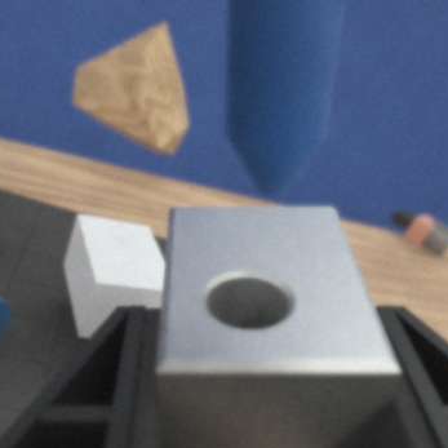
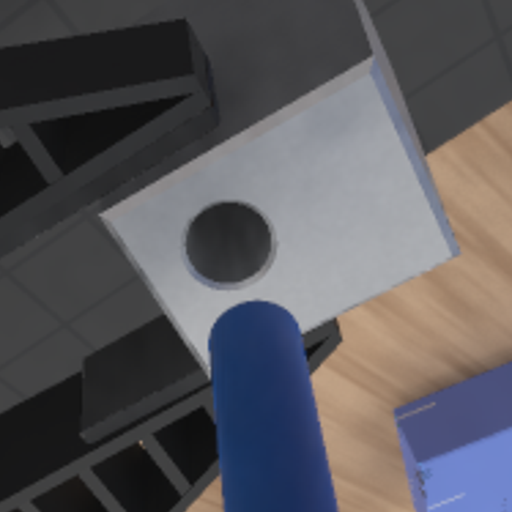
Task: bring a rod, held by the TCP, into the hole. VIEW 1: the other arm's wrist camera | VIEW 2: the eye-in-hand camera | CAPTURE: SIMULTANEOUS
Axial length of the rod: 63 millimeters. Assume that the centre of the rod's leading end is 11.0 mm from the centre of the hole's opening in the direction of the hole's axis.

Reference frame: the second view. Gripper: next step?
Shift the rod 1 mm left and 1 mm closer to the camera. Then guide it straight in.
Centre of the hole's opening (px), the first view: [248, 298]
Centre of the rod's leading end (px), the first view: [270, 188]
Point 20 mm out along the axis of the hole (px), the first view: [265, 80]
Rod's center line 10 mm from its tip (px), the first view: [280, 59]
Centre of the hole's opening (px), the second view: [228, 246]
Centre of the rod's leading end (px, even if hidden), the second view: [250, 315]
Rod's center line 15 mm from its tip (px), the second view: [265, 412]
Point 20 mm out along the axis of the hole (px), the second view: [238, 367]
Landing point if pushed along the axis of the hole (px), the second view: [244, 252]
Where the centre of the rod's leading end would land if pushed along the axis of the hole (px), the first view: [260, 291]
